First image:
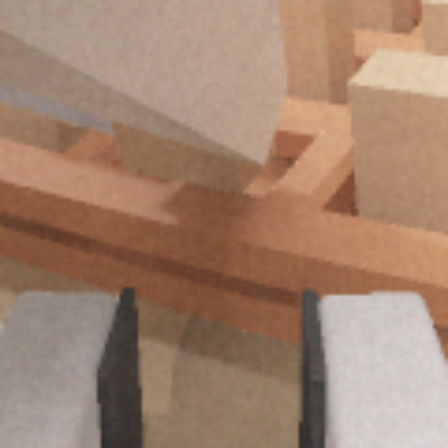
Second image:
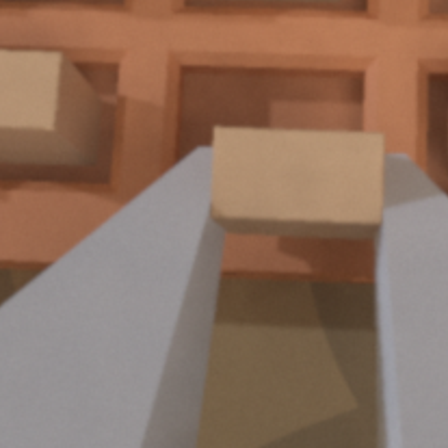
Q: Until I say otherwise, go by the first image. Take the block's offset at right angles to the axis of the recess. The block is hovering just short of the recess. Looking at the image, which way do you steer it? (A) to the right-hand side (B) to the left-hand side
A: A

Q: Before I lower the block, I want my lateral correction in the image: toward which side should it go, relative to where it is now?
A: The right.

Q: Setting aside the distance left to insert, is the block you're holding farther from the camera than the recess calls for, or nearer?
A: Nearer
